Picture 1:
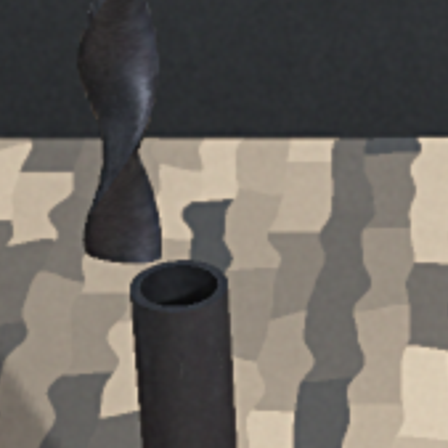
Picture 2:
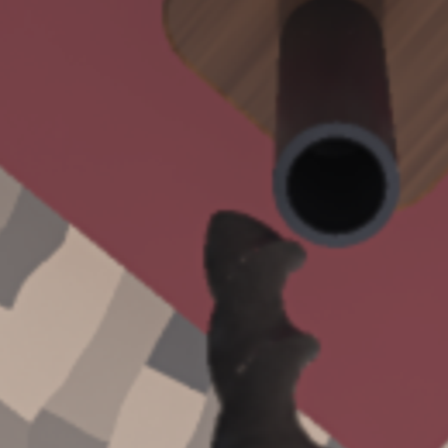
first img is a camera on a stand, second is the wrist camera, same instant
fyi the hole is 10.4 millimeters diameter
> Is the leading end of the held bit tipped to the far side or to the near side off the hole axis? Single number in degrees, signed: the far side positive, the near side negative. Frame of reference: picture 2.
0

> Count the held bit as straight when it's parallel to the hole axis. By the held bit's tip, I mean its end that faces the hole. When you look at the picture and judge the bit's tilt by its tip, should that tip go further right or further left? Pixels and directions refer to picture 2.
The tip should go further right.

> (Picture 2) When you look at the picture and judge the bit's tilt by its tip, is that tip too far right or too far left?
The tip is too far left.

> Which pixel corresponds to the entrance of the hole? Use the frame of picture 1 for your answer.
x=178, y=285

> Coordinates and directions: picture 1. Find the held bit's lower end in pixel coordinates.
x=122, y=254

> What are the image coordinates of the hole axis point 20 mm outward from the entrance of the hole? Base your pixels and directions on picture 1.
x=170, y=153

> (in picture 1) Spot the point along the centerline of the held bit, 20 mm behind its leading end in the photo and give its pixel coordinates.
x=119, y=115

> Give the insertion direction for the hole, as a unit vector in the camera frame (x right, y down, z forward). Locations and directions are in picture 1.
[0.01, 0.88, 0.47]

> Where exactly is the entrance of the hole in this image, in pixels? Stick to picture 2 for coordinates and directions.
x=336, y=186

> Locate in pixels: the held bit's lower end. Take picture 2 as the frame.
x=253, y=242

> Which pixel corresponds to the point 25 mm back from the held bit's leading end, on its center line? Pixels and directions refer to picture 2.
x=261, y=329

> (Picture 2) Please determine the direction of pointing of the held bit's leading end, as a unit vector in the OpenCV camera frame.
[-0.06, -0.48, 0.88]

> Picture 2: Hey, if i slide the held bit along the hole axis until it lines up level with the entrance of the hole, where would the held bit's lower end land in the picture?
x=255, y=214

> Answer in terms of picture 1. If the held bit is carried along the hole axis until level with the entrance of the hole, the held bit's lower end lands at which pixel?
x=127, y=311

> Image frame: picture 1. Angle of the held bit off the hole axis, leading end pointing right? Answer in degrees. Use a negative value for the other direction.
-3

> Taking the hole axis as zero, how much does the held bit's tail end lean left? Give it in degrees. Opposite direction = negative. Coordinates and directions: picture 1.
-3

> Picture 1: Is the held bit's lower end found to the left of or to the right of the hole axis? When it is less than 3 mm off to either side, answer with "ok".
left

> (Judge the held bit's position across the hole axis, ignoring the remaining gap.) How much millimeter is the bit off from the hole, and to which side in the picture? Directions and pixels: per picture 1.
7 mm to the left
